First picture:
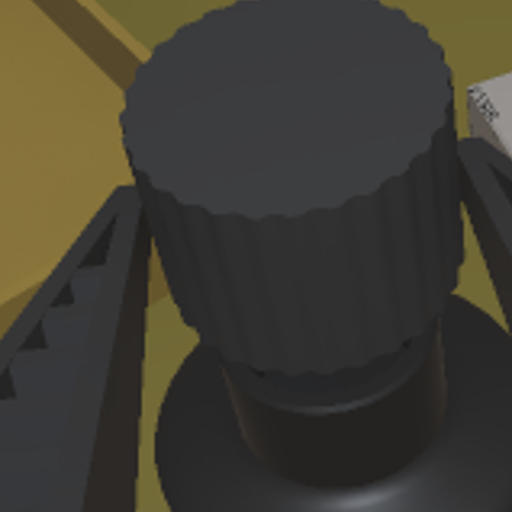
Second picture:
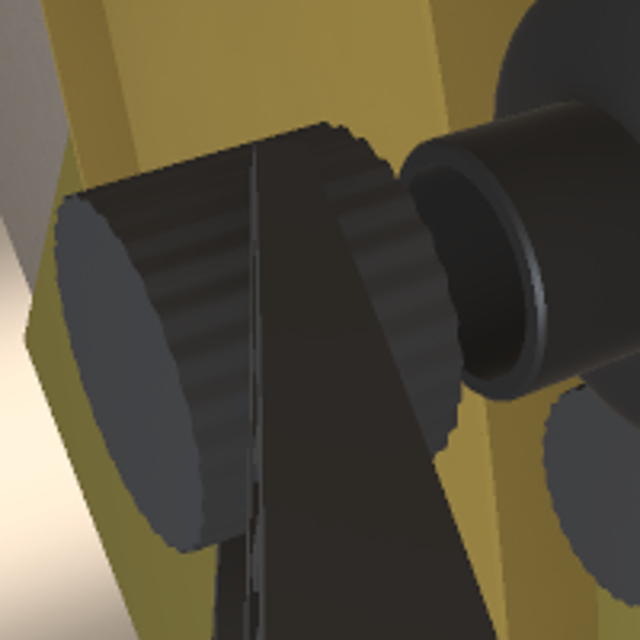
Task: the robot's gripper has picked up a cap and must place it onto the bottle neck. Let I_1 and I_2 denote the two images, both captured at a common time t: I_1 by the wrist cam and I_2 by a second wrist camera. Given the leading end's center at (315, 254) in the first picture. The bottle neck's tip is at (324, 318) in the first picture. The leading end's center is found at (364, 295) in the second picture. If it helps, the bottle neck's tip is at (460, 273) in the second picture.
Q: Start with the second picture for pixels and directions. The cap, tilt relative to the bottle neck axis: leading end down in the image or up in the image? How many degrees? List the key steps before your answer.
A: Leading end at (364, 295)
20 mm back along its center line: (160, 363)
If it were straight, that would be at (159, 362)
The difference has a component of 1.0 px down in the image
At about 11.78 px/mm, that's 1.0 / 11.78 = 0.1 mm
Its tail end leans asin(0.1 / 20) = 0° that way
So: 0°
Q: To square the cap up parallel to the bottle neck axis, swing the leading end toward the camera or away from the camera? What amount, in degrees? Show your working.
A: If it were straight, the cap would be seen about 65° from end-on
It's seen about 65° from end-on
Its tail end leans 65 - 65 = 0°
So: 0°
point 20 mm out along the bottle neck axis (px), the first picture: (299, 196)
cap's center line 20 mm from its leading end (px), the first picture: (289, 120)
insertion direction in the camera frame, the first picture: [0.12, 0.70, 0.70]
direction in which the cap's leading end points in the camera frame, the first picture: [0.11, 0.70, 0.71]
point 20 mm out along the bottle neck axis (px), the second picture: (268, 337)
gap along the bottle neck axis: 10.0 mm
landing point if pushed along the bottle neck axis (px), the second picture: (456, 264)
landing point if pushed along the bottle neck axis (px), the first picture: (327, 312)
